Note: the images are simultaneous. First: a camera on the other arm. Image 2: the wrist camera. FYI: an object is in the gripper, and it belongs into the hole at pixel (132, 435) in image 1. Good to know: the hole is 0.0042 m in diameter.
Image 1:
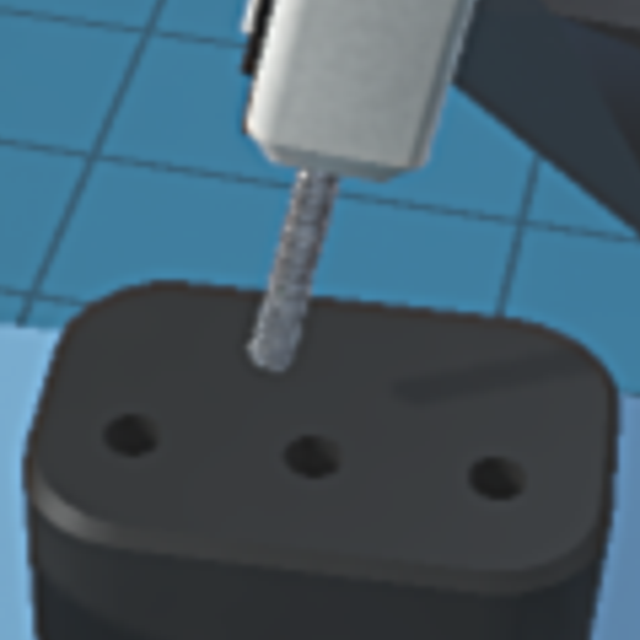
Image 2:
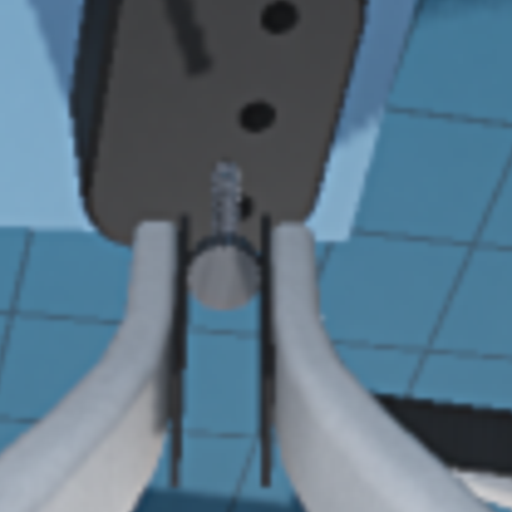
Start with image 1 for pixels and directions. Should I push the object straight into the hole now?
No. Tilt the object's tail end 12° left and 9° to the near side, pivoting on its tip. Move the object 9.6 mm left and 2.1 mm to the near side. Then slide it straight in.
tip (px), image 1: [270, 358]
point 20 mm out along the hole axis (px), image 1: [127, 214]
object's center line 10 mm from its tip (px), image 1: [303, 236]
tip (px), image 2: [226, 172]
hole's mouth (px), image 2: [236, 208]
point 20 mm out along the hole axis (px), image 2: [264, 327]
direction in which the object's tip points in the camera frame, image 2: [0.01, -0.48, 0.88]
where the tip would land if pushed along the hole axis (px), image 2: [219, 142]
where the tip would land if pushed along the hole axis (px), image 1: [268, 414]
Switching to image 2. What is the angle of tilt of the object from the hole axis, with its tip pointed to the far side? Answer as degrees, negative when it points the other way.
13
